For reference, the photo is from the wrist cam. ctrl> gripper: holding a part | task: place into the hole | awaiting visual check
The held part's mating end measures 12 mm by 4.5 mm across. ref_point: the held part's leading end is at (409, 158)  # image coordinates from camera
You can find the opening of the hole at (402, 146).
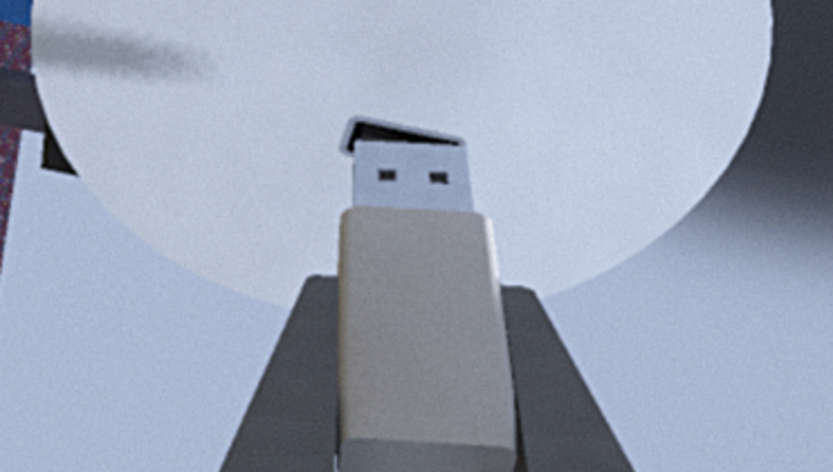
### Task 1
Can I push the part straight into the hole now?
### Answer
Not yet. Tilt the part's back end 4° away from the viewer, pivoting on its tip. Roll it 11° clockwise, as seen from its back end. Move the part 0.08 cm to the left and 0.61 cm away from the viewer. Then slide it straight in.

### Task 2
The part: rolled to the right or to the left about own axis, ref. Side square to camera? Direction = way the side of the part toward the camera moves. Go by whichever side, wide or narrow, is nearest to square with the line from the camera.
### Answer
right

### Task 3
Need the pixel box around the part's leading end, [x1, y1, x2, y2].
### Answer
[352, 139, 467, 176]

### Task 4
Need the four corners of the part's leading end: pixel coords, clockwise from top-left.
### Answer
(354, 139), (467, 144), (462, 176), (352, 171)

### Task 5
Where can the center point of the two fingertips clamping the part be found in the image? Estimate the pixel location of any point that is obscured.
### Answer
(414, 307)

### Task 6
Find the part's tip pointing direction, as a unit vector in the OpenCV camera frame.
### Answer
[0.07, -0.64, 0.77]

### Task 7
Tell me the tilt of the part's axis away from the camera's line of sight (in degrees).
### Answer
40°

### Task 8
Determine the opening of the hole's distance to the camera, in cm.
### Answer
13.1 cm

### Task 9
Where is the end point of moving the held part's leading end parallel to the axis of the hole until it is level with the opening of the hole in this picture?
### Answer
(408, 106)

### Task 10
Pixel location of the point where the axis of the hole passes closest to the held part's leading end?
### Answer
(402, 198)
